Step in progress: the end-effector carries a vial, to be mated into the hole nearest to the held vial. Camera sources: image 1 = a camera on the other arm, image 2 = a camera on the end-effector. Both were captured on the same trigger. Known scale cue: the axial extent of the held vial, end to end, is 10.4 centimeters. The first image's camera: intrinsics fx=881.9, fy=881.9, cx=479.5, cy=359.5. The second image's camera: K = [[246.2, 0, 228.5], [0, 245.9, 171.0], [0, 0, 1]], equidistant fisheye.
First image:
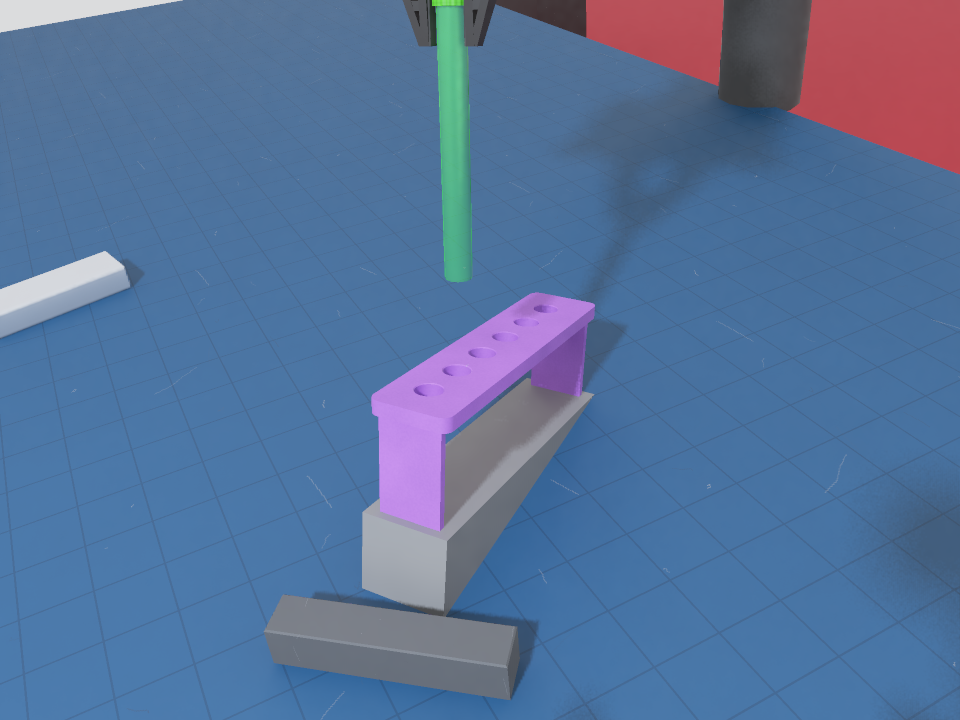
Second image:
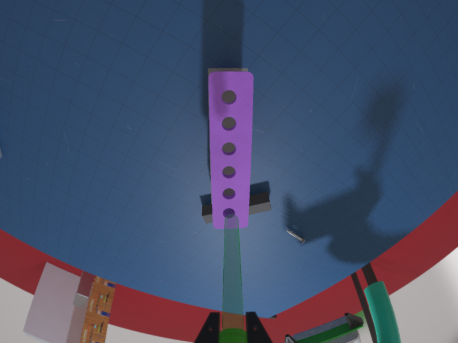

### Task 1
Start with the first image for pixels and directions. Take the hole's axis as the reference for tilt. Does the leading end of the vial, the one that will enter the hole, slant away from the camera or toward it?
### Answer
toward
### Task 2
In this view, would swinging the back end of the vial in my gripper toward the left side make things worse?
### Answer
Yes
